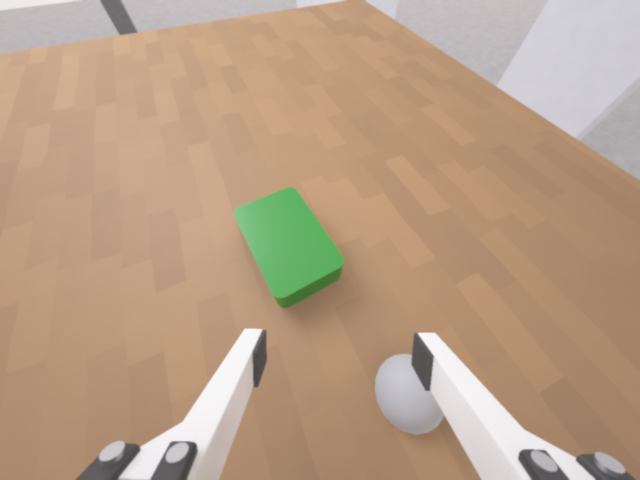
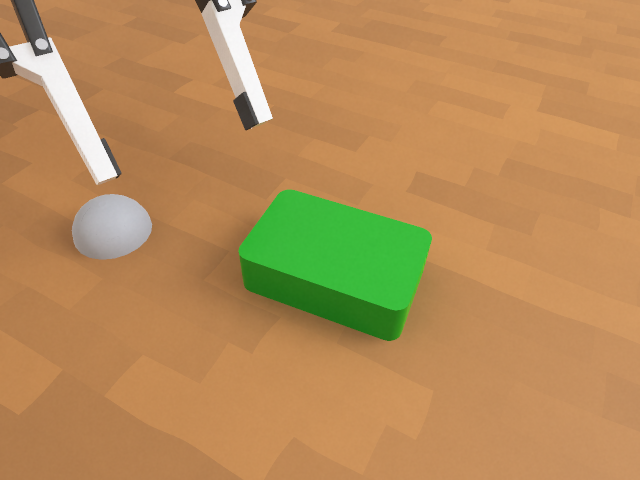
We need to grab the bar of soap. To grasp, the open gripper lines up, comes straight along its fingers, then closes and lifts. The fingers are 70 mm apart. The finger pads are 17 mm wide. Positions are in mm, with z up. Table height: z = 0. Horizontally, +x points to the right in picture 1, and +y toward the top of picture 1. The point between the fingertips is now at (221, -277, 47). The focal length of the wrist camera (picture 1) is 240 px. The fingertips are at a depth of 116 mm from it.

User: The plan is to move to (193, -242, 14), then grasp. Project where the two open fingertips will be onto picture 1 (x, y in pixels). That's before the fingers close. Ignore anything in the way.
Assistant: (239, 295) and (343, 297)

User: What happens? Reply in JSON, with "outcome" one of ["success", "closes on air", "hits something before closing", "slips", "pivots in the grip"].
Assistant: {"outcome": "slips"}

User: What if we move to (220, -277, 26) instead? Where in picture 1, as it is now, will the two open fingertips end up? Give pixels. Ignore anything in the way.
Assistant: (270, 350) and (396, 353)

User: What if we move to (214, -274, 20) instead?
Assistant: (263, 346) and (383, 348)

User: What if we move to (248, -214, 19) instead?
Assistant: (321, 256) and (419, 258)

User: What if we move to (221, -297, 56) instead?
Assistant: (256, 397) and (430, 401)

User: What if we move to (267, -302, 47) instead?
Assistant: (366, 411) and (530, 414)

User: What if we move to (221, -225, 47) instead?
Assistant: (276, 251) and (395, 253)
